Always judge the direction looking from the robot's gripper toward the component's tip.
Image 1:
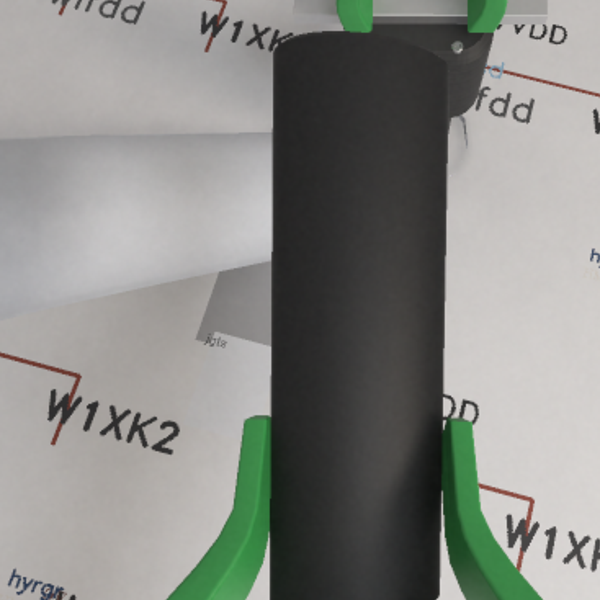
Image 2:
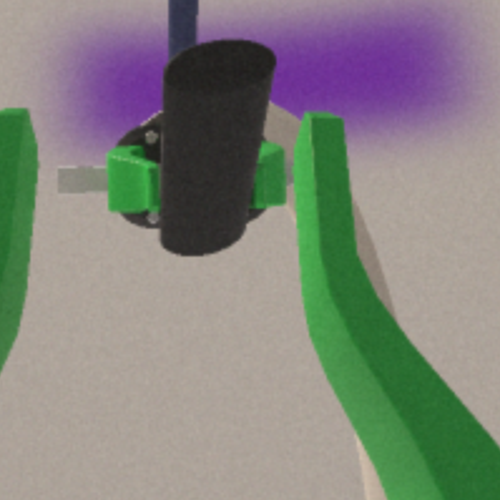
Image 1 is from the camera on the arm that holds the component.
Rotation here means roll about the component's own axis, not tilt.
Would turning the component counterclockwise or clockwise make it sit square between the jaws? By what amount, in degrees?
Counterclockwise, 12°
